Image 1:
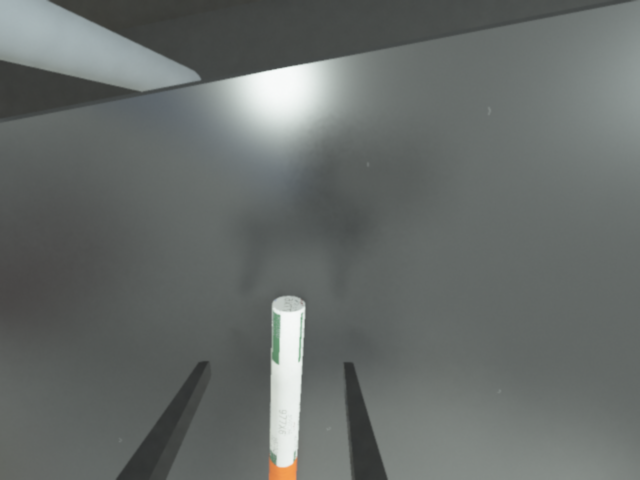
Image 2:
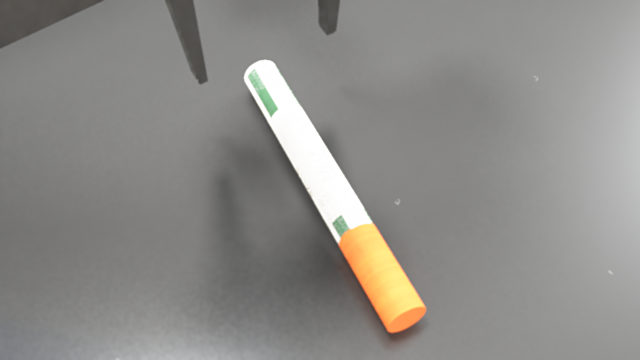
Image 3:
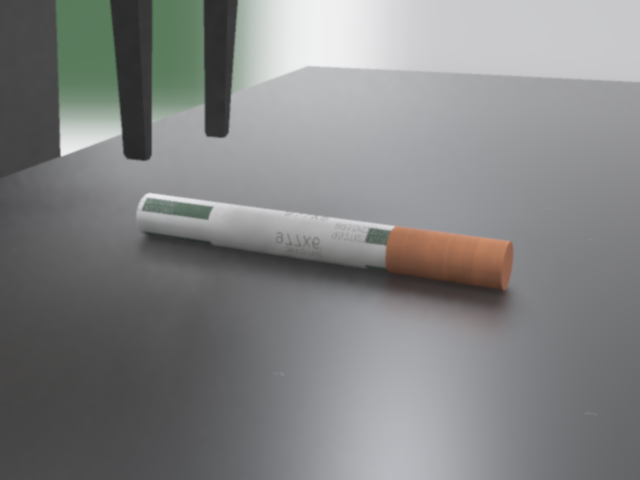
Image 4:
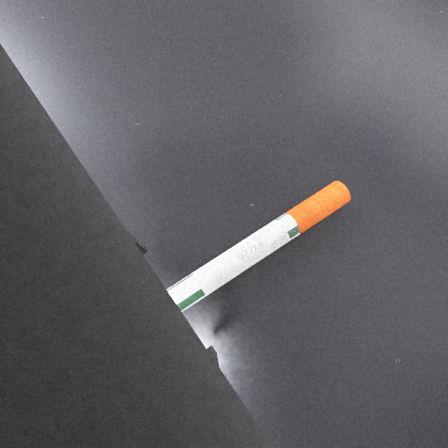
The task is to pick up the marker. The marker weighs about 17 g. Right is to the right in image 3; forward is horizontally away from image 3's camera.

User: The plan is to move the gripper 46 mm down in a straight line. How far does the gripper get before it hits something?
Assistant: About 36 mm
